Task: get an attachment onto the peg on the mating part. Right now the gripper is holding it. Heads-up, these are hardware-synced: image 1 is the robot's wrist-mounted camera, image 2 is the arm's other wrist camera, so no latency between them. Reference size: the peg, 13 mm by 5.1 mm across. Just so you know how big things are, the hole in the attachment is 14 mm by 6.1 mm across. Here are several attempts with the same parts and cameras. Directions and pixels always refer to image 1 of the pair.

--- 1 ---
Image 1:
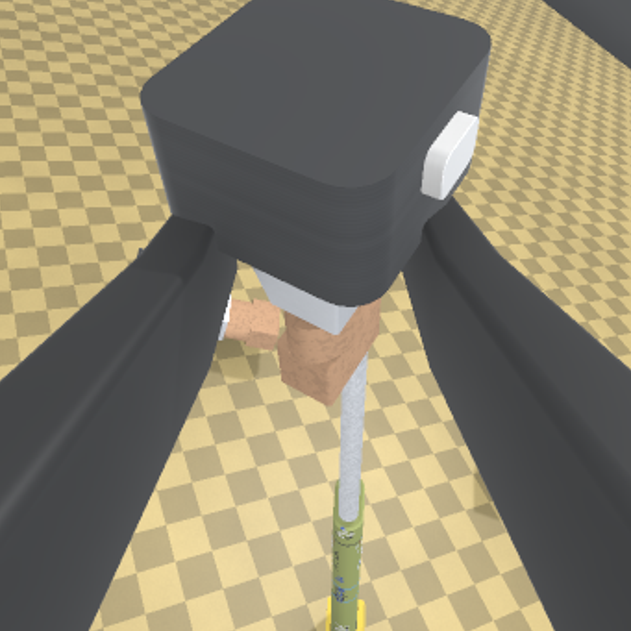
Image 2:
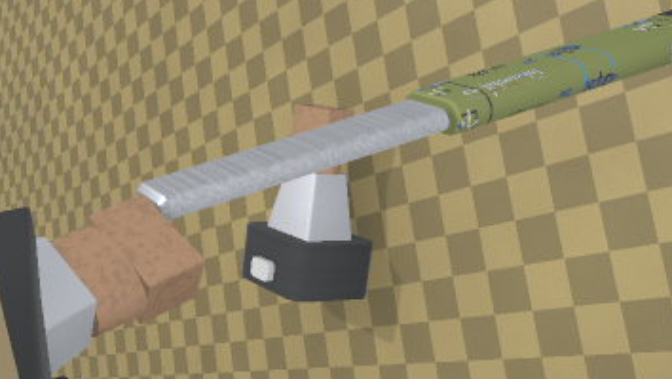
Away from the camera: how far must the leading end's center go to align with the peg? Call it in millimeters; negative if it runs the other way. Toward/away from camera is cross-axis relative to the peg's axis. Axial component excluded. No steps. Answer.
10.2
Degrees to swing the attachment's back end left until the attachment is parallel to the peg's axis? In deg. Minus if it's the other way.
-1

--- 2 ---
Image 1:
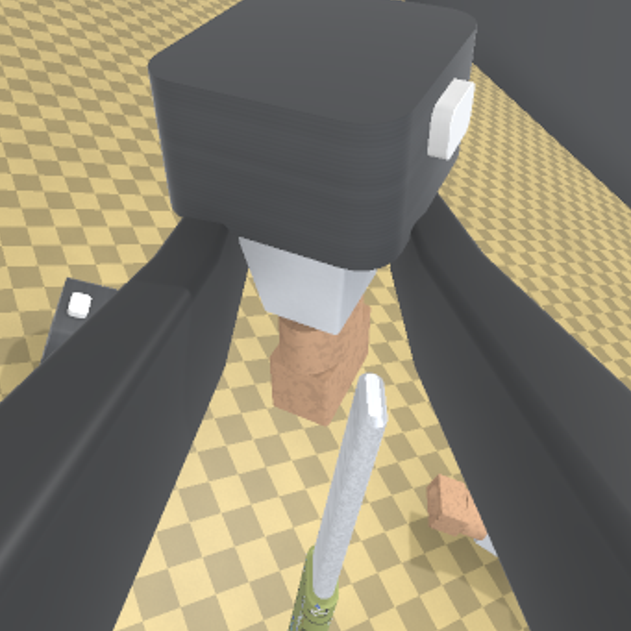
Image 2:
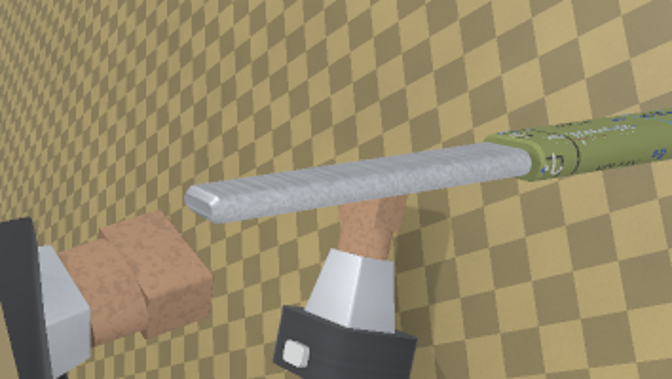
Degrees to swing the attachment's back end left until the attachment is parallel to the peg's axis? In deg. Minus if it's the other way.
-8

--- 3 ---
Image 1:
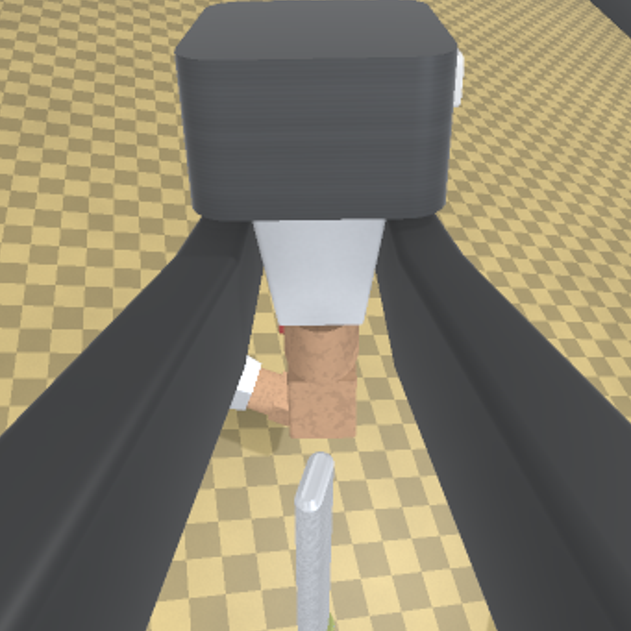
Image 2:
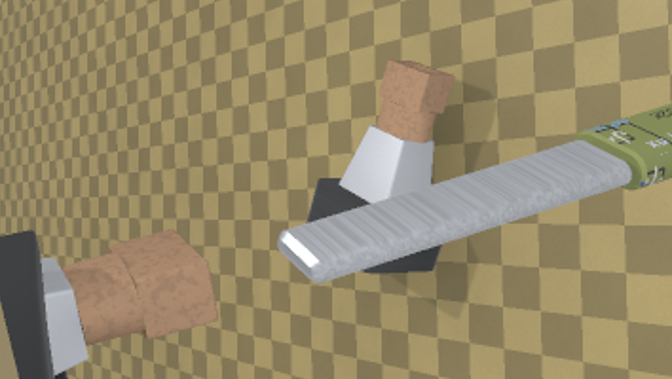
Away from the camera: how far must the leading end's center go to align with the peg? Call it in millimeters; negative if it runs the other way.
-4.0
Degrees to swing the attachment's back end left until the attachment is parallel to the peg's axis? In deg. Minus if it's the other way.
-1

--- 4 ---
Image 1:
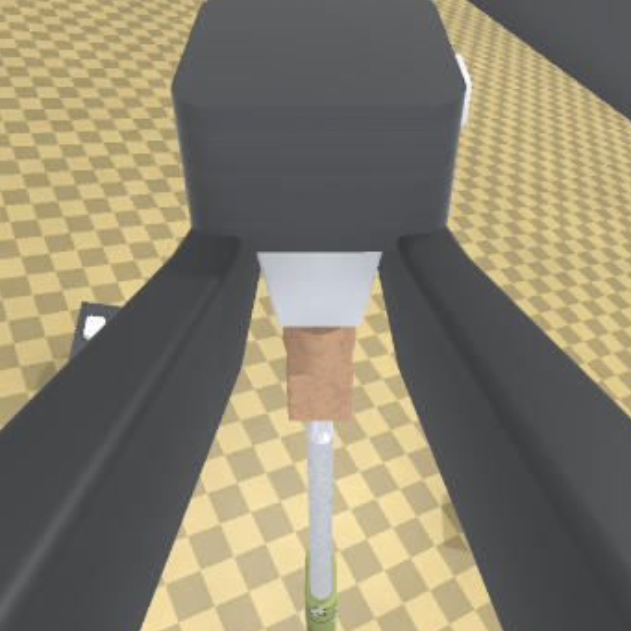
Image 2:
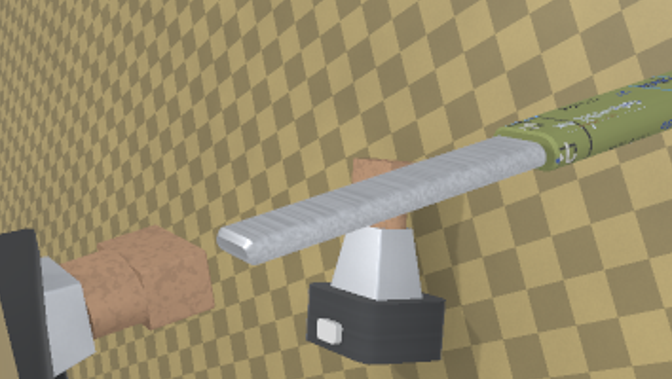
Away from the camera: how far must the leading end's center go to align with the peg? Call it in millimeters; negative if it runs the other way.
0.0
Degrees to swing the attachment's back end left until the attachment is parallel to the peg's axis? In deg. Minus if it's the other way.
0
